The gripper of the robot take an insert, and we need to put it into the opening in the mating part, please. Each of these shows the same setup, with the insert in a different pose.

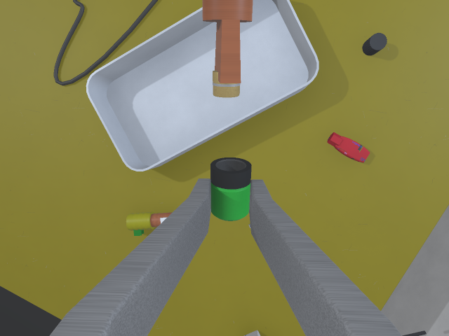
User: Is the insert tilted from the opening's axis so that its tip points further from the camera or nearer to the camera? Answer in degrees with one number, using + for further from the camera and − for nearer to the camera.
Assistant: 0.0
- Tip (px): (226, 95)

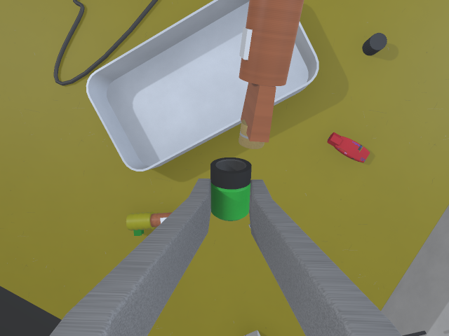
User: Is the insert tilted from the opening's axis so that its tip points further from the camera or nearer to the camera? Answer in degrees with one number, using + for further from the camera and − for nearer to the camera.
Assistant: 4.6
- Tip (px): (251, 143)

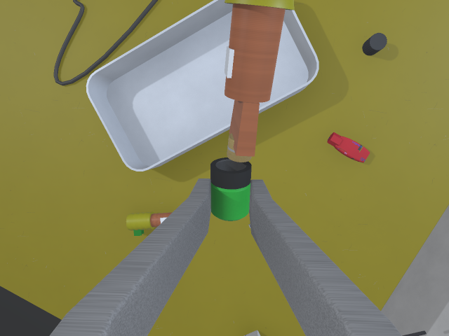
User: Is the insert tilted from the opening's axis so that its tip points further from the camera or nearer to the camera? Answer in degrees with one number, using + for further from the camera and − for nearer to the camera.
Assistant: 4.4
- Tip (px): (239, 156)

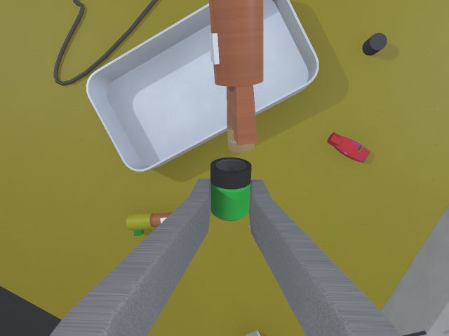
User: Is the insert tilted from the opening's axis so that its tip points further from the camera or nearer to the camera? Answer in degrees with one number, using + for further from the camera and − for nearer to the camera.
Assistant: 3.1
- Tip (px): (241, 147)

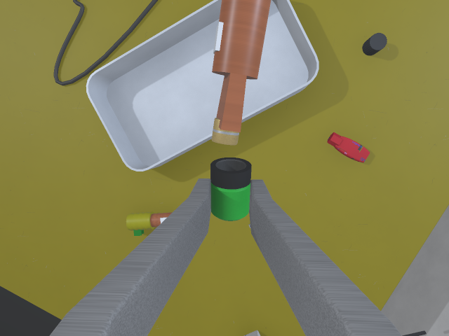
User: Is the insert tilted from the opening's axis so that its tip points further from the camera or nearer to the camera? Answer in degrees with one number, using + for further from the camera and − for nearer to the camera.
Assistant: -10.5
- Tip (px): (224, 142)

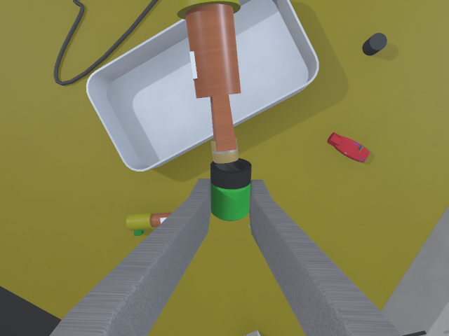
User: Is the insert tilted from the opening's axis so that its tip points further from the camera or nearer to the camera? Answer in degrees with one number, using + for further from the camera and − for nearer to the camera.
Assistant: -9.6
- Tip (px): (226, 160)
